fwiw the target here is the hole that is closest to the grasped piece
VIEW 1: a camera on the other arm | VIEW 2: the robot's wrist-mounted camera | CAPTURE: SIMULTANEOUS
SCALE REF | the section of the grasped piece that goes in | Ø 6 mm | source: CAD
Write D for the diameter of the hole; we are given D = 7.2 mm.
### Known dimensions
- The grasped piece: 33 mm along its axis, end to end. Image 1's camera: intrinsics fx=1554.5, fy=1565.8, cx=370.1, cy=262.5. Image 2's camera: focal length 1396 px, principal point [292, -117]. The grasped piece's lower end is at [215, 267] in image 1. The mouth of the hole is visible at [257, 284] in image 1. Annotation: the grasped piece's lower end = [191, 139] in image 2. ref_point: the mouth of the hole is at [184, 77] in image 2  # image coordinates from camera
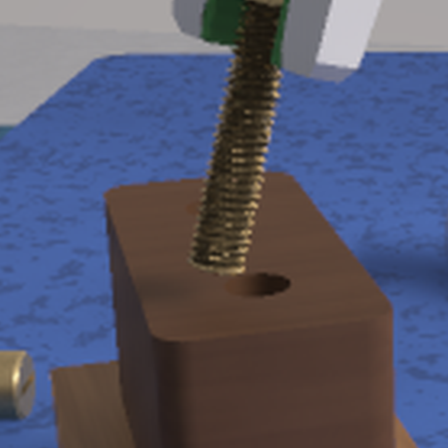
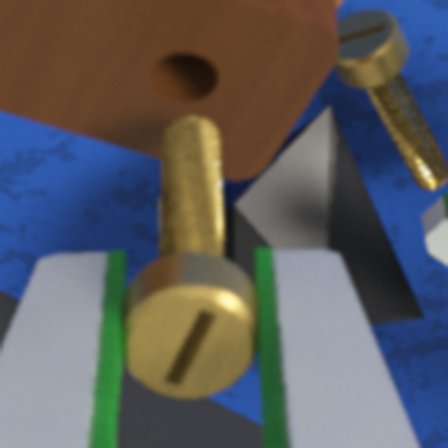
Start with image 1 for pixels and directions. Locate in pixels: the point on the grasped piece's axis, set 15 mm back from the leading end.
[244, 125]
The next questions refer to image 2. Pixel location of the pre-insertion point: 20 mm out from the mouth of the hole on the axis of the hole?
[173, 229]
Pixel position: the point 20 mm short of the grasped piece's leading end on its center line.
[190, 253]
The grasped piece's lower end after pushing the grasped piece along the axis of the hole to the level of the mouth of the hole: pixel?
[192, 115]
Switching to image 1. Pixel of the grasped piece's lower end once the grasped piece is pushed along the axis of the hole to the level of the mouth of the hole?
[217, 299]
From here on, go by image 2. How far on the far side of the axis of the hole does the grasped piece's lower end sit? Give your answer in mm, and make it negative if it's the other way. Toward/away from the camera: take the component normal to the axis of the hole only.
6
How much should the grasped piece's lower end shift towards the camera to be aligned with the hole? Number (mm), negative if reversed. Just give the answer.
6
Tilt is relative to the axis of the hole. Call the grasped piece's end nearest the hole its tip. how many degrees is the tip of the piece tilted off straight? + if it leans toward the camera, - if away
-16°
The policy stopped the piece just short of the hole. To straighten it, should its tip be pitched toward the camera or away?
Its tip should be pitched toward the camera.
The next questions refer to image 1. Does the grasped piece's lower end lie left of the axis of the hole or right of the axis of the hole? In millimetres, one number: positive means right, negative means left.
-4
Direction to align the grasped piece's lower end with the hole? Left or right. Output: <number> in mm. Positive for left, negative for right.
-4
